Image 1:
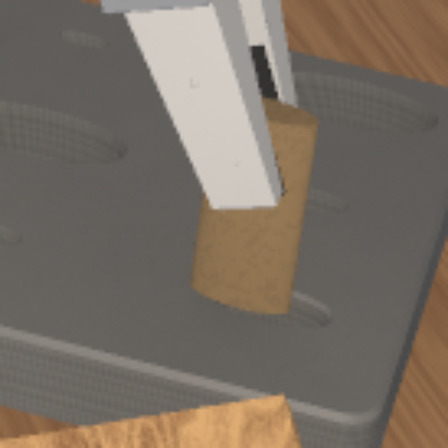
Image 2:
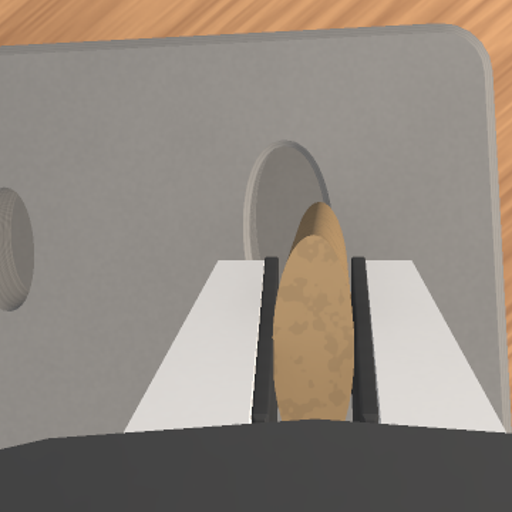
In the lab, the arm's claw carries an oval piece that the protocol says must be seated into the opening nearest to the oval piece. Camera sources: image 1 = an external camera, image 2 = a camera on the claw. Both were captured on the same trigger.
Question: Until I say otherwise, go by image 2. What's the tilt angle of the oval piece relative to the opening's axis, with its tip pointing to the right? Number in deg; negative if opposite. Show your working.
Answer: Tip at [319, 281]
30 mm back along its center line: [315, 324]
If it were straight, that would be at [318, 324]
The difference has a component of 3.1 px to the left
At about 10.53 px/mm, that's 3.1 / 10.53 = 0.3 mm
Its back end leans asin(0.3 / 30) = 1° that way, so its tip points to the right
Answer: +1
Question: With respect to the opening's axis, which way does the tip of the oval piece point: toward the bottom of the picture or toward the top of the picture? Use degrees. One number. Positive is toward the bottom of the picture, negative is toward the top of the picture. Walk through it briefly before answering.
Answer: Tip at [319, 281]
30 mm back along its center line: [315, 324]
If it were straight, that would be at [318, 324]
The difference has a component of 0.6 px toward the top of the picture
At about 10.55 px/mm, that's 0.6 / 10.55 = 0.1 mm
Its back end leans asin(0.1 / 30) = 0° that way
Answer: 0
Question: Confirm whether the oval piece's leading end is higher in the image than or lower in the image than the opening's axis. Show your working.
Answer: Tip at [319, 281], opening at [288, 235]
Gap along the axis ≈ 2.8 mm
Pushed straight in, it lands at [319, 278]
Its miss has a component of 42.9 px toward the bottom of the picture
Scale that way ≈ 8.11 px/mm
Offset = 42.9 / 8.11 = 5.3 mm
Answer: Lower
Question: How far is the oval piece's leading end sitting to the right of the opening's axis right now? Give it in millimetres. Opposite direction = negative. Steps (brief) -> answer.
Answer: Tip at [319, 281], opening at [288, 235]
Gap along the axis ≈ 2.8 mm
Pushed straight in, it lands at [319, 278]
Its miss has a component of 31.1 px to the right
Scale that way ≈ 8.1 px/mm
Offset = 31.1 / 8.1 = 3.8 mm
Answer: +3.8
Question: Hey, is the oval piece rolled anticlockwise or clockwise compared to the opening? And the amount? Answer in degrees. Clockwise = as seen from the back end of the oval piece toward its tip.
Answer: 3° clockwise
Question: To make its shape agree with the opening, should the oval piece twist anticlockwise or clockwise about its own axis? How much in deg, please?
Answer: 3° anticlockwise
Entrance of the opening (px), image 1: [271, 304]
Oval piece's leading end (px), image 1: [239, 296]
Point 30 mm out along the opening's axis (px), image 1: [290, 172]
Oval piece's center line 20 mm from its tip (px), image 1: [252, 208]
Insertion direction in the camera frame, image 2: [0.01, 0.01, 1.00]
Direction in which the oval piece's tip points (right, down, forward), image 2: [0.02, 0.01, 1.00]
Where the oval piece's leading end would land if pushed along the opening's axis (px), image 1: [238, 308]
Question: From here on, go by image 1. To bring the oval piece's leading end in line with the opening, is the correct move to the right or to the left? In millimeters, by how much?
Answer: 5.9 mm right
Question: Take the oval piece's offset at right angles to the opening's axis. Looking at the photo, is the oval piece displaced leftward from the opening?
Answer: Yes
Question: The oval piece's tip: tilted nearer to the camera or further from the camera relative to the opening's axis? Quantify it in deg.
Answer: 1° nearer
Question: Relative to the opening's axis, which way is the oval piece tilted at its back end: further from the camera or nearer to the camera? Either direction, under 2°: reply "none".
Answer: none
